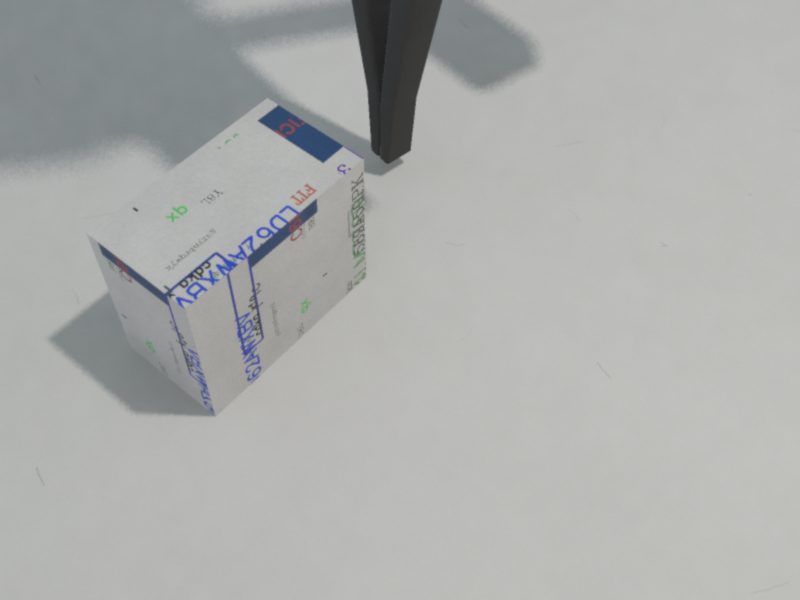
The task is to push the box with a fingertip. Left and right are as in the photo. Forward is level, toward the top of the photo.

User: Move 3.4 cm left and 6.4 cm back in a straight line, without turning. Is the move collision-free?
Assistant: No.
